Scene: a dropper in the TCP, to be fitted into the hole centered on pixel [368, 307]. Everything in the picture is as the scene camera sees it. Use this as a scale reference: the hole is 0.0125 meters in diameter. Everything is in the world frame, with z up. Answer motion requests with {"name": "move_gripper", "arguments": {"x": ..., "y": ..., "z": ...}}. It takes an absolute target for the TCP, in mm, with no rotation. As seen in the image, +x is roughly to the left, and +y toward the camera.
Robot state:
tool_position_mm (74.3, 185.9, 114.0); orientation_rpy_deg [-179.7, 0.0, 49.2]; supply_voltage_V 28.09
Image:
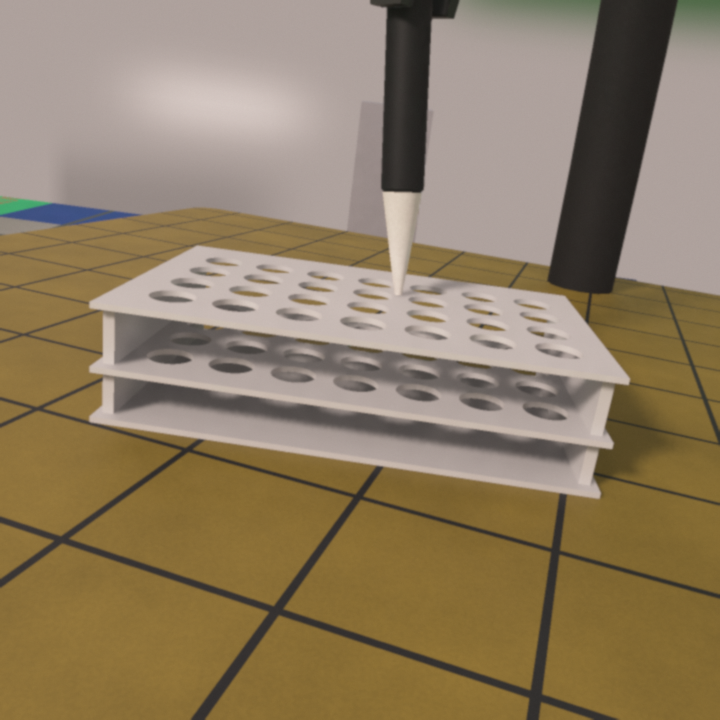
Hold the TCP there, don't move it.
{"name": "move_gripper", "arguments": {"x": 74.3, "y": 185.9, "z": 114.0}}
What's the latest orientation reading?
[-179.7, 0.0, 49.2]
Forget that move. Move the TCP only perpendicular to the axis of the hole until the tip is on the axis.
{"name": "move_gripper", "arguments": {"x": 82.0, "y": 206.4, "z": 114.0}}
